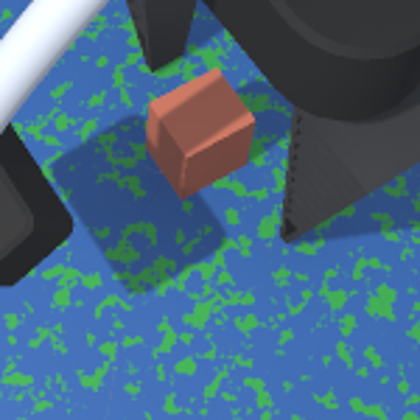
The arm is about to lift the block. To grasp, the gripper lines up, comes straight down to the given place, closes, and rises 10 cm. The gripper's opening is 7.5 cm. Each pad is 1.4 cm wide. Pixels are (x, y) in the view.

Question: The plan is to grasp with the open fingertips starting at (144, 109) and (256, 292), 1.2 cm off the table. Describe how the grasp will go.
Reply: It's held firmly, and lifts cleanly.
